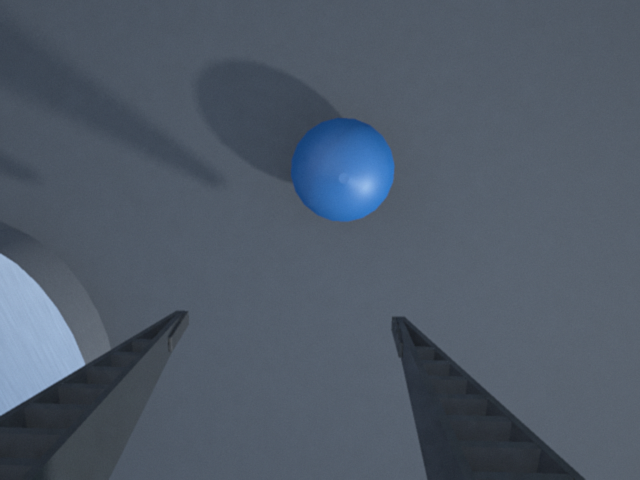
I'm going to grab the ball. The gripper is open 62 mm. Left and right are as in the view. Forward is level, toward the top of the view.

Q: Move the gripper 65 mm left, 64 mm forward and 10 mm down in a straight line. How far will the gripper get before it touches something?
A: All the way
